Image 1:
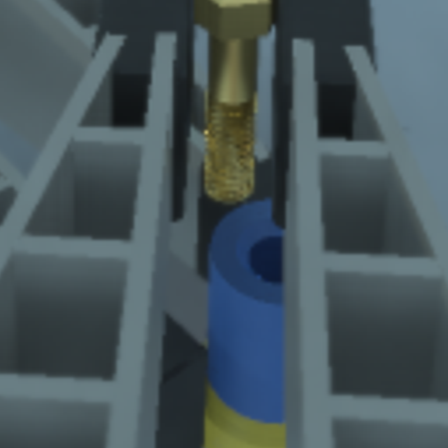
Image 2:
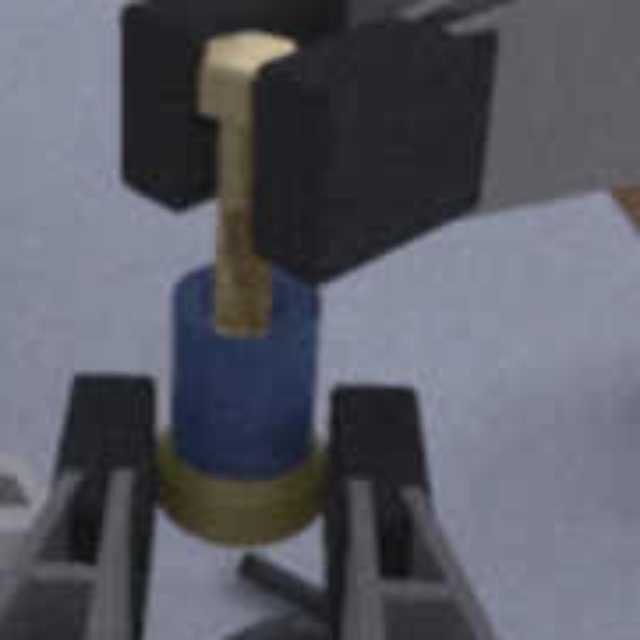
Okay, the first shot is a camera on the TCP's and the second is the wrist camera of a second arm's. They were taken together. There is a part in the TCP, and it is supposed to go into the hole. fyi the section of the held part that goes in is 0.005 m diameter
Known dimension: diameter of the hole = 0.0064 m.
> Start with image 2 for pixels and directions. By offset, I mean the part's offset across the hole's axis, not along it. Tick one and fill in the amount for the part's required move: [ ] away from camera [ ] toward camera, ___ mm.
Away from camera, 8.0 mm

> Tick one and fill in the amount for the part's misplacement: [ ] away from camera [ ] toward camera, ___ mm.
Toward camera, 8.0 mm
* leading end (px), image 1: [228, 186]
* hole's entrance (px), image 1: [281, 250]
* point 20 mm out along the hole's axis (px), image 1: [292, 86]
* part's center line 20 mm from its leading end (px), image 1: [234, 24]
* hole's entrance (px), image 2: [246, 297]
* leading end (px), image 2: [241, 324]
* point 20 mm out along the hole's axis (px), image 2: [252, 98]
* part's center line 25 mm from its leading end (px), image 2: [251, 58]
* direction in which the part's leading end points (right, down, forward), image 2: [0.01, 0.88, 0.47]
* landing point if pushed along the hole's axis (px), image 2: [240, 345]
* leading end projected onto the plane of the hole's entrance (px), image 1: [228, 202]
